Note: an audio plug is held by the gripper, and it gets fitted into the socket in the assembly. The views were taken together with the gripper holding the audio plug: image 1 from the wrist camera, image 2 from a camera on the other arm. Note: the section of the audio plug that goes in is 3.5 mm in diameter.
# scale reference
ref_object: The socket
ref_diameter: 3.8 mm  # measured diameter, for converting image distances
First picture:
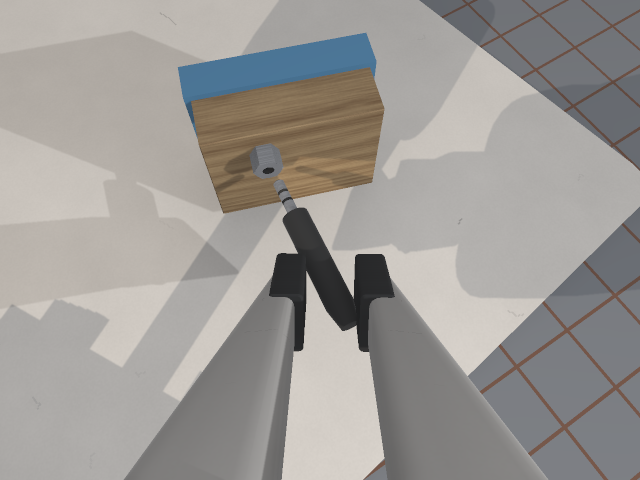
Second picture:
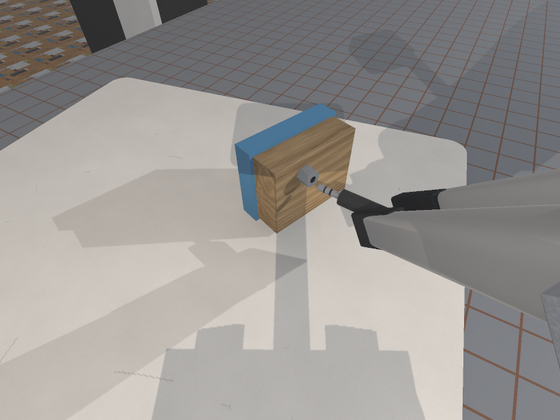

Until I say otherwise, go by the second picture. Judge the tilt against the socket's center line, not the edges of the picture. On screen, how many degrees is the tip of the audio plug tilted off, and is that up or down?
11°, down
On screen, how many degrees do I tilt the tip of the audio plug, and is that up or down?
11°, up
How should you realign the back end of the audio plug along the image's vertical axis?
Tilt it down
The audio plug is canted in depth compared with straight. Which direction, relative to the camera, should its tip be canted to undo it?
Away from the camera
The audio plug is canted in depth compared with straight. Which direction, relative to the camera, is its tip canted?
Toward the camera
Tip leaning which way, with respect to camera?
Toward the camera.
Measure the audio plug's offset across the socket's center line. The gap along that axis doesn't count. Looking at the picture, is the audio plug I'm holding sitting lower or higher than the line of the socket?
lower
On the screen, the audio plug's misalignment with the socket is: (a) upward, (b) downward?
(b) downward
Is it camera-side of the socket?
No.
